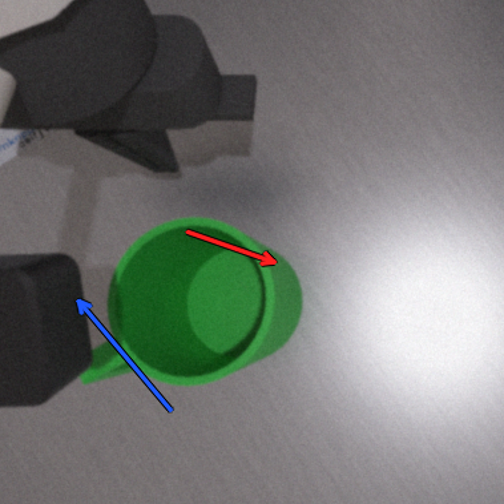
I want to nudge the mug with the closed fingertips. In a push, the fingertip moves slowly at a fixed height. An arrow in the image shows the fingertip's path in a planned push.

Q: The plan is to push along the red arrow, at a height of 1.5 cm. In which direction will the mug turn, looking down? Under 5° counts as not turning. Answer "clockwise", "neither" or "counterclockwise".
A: clockwise
